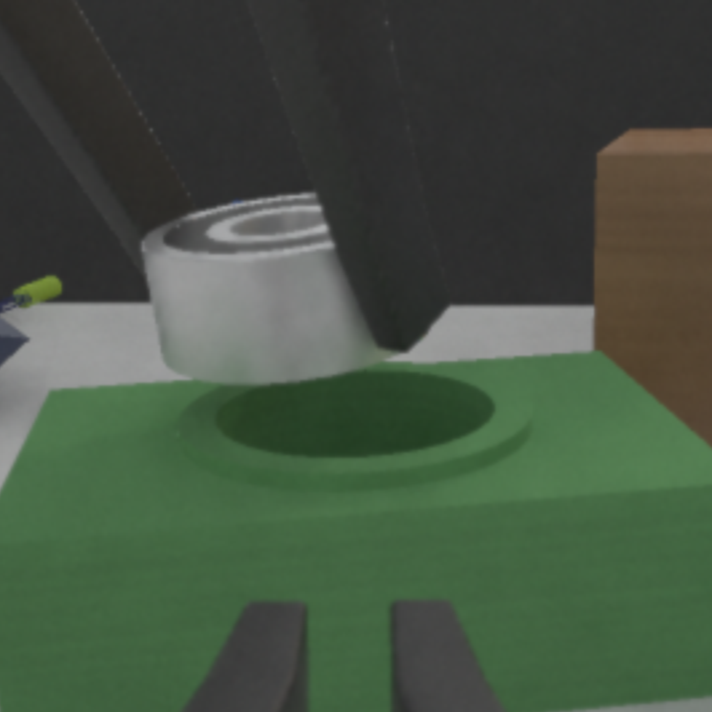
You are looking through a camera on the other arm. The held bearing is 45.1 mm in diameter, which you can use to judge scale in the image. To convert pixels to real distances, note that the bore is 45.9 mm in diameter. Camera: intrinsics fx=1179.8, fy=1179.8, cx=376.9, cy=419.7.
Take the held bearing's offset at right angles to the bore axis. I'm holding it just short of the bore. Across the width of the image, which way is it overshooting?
To the left.

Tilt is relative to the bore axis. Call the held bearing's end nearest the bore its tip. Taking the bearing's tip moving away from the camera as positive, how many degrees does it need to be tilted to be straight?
-3.0°

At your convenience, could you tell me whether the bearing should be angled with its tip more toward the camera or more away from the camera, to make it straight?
Toward

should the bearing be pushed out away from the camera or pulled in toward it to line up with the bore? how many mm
pulled in toward the camera, 7 mm

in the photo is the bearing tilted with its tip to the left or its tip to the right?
right

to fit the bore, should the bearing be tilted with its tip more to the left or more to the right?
left

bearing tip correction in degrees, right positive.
-4.1
